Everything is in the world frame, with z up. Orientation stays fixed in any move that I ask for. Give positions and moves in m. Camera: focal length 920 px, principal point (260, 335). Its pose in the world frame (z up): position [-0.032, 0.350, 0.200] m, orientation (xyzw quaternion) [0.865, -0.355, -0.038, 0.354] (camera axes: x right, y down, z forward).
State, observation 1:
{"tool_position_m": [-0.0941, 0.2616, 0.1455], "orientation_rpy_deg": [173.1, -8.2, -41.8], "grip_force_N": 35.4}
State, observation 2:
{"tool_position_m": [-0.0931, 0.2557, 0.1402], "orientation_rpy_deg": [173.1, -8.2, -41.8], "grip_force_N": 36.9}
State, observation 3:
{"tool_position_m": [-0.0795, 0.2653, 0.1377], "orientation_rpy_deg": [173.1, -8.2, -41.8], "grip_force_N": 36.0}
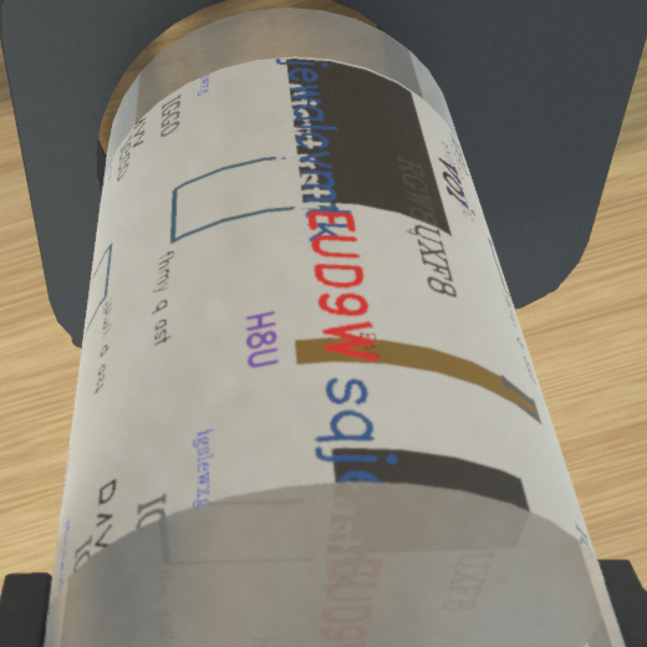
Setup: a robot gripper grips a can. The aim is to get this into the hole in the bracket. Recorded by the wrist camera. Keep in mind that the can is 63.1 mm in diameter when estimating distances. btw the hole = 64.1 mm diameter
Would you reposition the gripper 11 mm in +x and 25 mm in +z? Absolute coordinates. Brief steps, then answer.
Now at [-0.0795, 0.2653, 0.1377]
Move by [0.0110, 0.0000, 0.0250]
x: -0.0795 + 0.0110 = -0.0685
y: 0.2653 + 0.0000 = 0.2653
z: 0.1377 + 0.0250 = 0.1627
Final answer: [-0.0685, 0.2653, 0.1627]

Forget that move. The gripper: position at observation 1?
[-0.0941, 0.2616, 0.1455]
